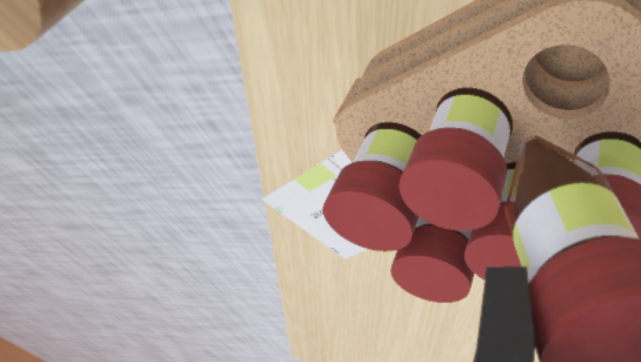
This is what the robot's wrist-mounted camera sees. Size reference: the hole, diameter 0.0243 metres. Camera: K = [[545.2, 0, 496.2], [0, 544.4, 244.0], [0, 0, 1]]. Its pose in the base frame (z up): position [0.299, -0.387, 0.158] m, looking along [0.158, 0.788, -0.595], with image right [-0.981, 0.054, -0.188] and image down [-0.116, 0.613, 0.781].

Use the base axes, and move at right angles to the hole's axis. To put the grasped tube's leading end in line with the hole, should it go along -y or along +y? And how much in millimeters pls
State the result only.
+y, 2 mm
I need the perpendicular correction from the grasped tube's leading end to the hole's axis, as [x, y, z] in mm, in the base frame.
[-5.0, 2.3, 0.0]
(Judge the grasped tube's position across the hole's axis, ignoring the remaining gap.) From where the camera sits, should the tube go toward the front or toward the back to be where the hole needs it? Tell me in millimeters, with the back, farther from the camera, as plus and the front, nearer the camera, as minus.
+2 mm
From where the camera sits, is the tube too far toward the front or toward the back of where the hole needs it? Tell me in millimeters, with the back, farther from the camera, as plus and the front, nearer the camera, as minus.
-2 mm
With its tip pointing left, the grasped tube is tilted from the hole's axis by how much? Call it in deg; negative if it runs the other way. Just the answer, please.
22
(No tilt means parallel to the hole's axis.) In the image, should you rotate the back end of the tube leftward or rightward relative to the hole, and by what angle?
Leftward, 22°
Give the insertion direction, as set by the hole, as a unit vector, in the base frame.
[0.00, 0.00, -1.00]
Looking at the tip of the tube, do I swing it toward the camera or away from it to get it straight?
Toward
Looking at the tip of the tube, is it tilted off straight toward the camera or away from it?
Away
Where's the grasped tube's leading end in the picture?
(532, 145)
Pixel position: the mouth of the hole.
(565, 84)
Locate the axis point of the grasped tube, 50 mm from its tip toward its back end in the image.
(601, 306)
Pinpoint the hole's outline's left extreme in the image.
(522, 76)
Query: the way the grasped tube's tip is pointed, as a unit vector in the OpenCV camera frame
[-0.21, -0.71, 0.67]
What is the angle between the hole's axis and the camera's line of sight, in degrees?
36 deg
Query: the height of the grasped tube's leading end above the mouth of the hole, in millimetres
29 mm
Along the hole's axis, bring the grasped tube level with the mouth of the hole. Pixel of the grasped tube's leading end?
(548, 75)
